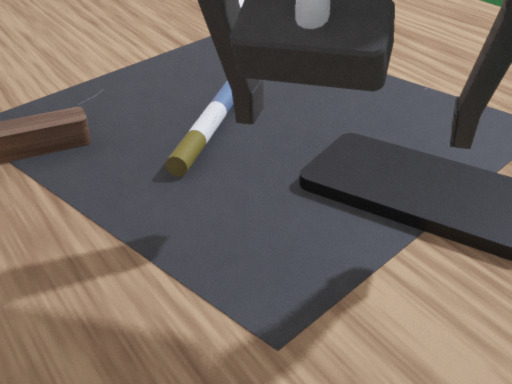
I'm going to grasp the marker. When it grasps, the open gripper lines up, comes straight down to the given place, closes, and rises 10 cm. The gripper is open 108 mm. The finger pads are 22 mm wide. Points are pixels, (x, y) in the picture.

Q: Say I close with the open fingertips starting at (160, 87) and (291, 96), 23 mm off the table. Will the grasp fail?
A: Yes.
